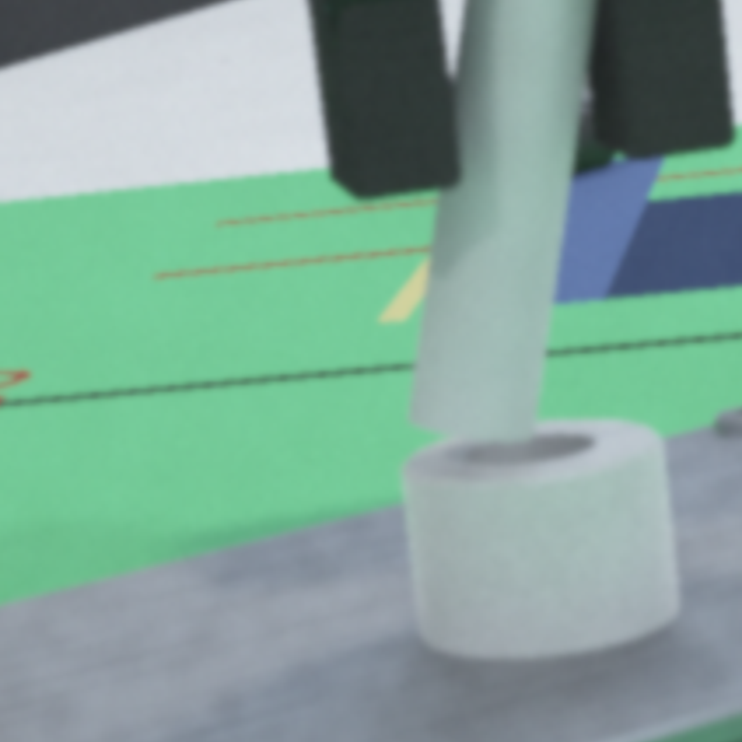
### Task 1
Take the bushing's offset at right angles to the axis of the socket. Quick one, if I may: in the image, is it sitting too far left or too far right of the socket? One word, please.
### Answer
left

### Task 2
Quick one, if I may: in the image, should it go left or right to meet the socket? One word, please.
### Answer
right

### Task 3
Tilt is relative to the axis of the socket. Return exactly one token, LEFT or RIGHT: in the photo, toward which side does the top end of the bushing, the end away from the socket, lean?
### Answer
RIGHT
